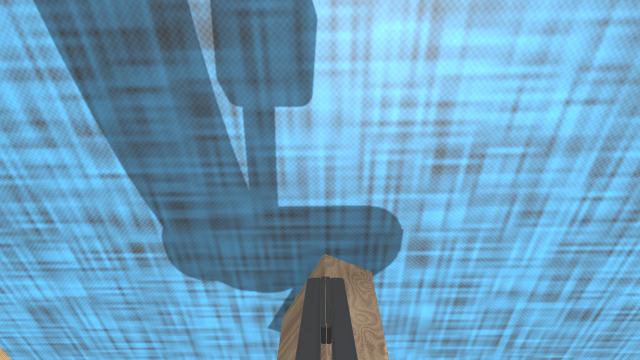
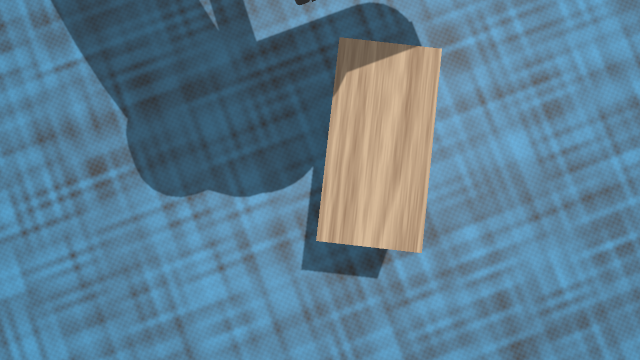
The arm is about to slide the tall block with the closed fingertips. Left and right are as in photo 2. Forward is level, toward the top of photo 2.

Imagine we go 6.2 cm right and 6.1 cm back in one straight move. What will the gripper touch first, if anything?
The tall block
